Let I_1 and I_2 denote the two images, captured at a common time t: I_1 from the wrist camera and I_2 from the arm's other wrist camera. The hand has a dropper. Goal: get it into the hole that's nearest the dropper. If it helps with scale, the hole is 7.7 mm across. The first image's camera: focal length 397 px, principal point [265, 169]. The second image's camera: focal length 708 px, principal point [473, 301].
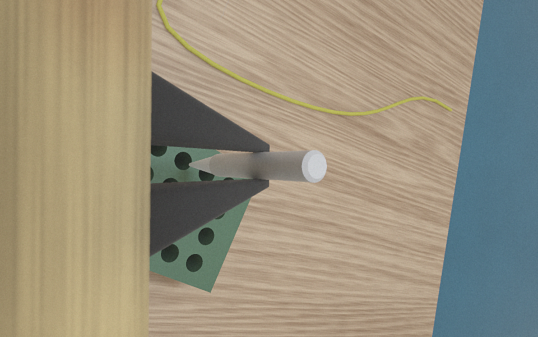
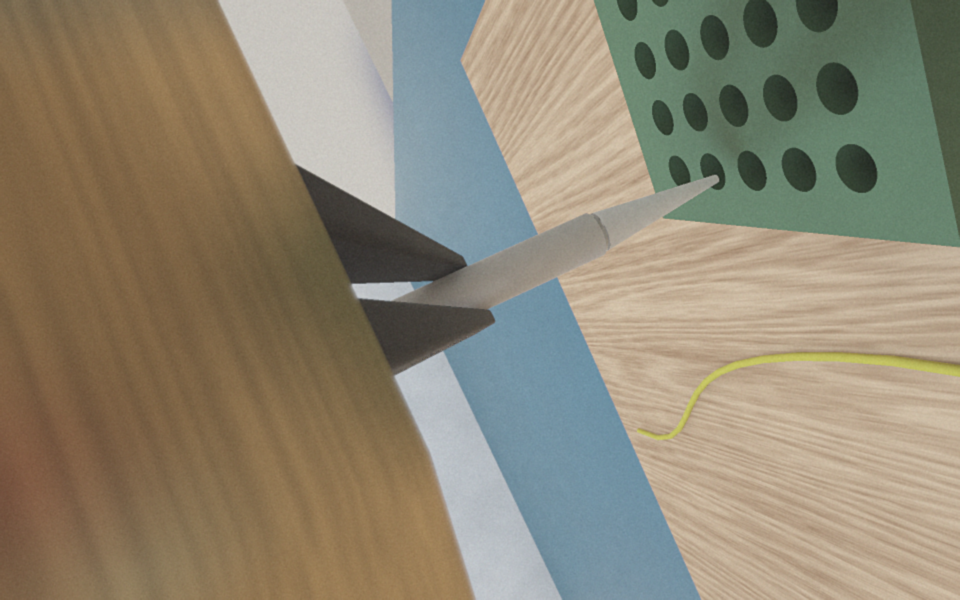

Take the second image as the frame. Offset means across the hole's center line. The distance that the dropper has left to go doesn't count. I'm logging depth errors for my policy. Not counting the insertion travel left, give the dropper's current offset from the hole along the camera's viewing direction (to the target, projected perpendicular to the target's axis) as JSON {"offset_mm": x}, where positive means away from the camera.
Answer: {"offset_mm": 0.8}
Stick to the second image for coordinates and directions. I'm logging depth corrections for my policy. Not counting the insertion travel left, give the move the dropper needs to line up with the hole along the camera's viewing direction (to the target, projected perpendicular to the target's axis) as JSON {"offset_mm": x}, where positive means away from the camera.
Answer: {"offset_mm": -0.8}
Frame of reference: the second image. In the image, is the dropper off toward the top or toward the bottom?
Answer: Top
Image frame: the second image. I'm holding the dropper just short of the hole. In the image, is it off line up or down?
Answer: up
